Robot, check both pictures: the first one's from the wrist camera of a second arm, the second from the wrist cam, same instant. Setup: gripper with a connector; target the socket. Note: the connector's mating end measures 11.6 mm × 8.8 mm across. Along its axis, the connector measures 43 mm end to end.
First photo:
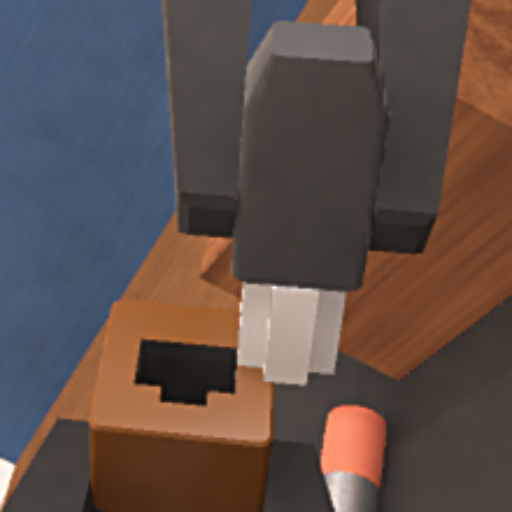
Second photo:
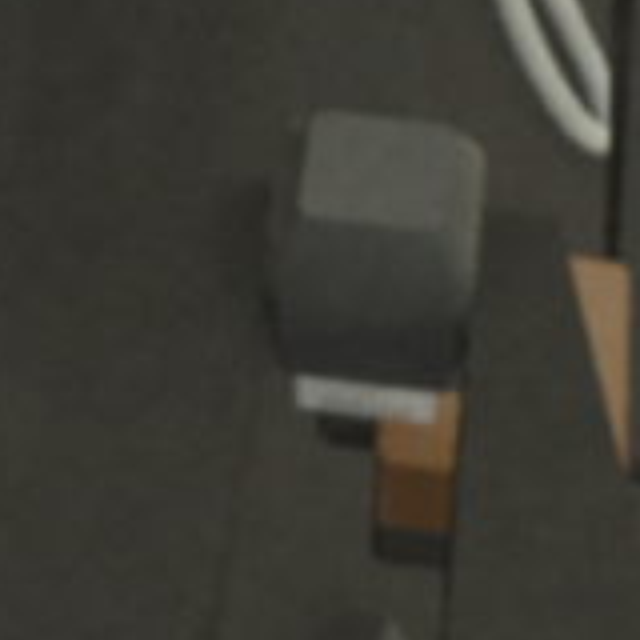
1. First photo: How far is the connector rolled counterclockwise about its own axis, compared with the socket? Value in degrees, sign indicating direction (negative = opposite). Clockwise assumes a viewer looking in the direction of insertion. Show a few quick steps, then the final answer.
Across its tip, its midline runs from [238, 347] to [332, 355]
Matched to the socket, that would run from [238, 347] to [332, 355]
So it's rolled about 0°
Answer: 0
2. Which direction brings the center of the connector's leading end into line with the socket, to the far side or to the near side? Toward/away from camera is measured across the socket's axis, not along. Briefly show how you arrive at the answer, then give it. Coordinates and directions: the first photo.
The first photo: tip at [285, 351], socket at [187, 365]
The second photo: tip at [369, 377], socket at [507, 357]
Let g be the gap along the axis, d the offset away from the first photo's camera, and s the offset to the right in the first photo
s ≈ 11.7 mm
In the first photo it looks 2.4 mm out along the axis: 0.65 g + 0.76 d - 0.05 s = 2.4
In the second photo it looks -4.3 mm out along the axis: 0.38 g - 0.92 d - 0.09 s = -4.3
Solving: g = 0.3 mm, d = 3.7 mm
Answer: Near side
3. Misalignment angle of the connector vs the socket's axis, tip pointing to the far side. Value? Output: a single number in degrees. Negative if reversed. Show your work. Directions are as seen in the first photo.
If it were straight, the connector would be seen about 42° from end-on
It's seen about 46° from end-on
Its back end leans 46 - 42 = 4° to the far side, so its tip points to the near side
Answer: -4
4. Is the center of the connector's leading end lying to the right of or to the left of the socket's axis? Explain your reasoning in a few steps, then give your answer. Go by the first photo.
Tip at [285, 351], socket at [187, 365]
Gap along the axis ≈ 0.4 mm
Pushed straight in, it lands at [284, 353]
Its miss has a component of 96.3 px right
Scale that way ≈ 8.19 px/mm
Offset = 96.3 / 8.19 = 11.8 mm
Answer: Right
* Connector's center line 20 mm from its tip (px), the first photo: [300, 223]
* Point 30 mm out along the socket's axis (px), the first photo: [196, 173]
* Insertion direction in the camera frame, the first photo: [-0.02, 0.81, 0.58]
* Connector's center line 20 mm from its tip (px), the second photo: [373, 293]
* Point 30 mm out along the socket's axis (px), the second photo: [537, 199]
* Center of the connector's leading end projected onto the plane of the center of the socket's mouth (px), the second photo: [369, 378]
